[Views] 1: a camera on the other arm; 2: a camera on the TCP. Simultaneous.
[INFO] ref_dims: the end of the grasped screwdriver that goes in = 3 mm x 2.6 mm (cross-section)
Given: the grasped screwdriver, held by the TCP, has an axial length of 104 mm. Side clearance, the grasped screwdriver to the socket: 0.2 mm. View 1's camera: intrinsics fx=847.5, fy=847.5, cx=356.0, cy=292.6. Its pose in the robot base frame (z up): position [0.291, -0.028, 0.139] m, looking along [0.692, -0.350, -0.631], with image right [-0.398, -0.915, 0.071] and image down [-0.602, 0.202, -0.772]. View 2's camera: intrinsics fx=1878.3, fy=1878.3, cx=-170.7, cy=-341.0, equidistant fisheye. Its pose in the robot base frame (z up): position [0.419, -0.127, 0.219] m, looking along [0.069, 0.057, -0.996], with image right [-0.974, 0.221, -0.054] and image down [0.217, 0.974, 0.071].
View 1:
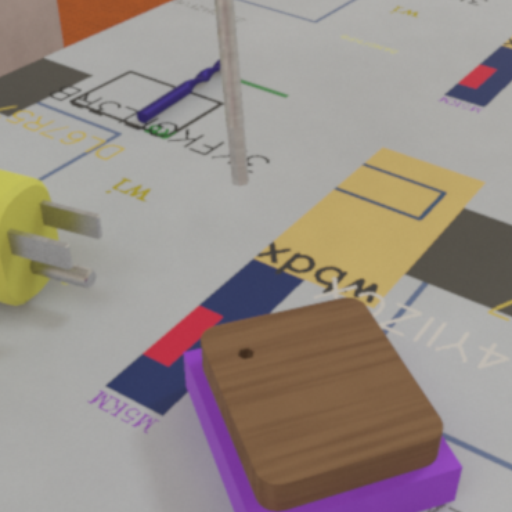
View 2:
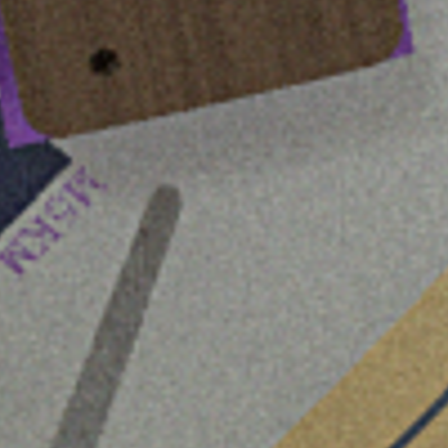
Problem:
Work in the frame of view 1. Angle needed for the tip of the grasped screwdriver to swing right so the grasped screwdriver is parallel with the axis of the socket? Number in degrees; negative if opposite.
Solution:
-4
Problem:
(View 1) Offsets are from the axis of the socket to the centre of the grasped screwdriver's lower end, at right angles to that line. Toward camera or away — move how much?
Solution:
2 mm away from the camera.
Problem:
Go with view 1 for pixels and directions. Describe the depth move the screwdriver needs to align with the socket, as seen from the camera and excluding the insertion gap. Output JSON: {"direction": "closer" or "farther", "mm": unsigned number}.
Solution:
{"direction": "farther", "mm": 2}
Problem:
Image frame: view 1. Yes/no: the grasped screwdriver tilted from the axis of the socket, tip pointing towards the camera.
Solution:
yes
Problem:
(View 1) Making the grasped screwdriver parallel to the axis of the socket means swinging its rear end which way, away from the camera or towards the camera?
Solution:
towards
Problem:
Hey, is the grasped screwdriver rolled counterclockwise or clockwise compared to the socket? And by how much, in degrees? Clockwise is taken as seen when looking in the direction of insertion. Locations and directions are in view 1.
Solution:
Can't tell exactly from this view: somewhere between 9° clockwise and 23° counterclockwise. A closer look or another angle would help.
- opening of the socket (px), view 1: (245, 353)
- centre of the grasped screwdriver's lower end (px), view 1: (240, 183)
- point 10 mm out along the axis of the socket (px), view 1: (245, 316)
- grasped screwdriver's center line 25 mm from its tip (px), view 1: (227, 32)
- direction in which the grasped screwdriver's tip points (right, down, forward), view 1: [0.03, 0.90, 0.43]
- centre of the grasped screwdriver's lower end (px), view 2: (167, 198)
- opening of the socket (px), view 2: (104, 62)
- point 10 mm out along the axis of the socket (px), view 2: (112, 89)
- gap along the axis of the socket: 42 mm
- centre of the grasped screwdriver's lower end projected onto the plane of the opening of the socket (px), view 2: (122, 67)
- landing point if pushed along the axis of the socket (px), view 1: (243, 360)
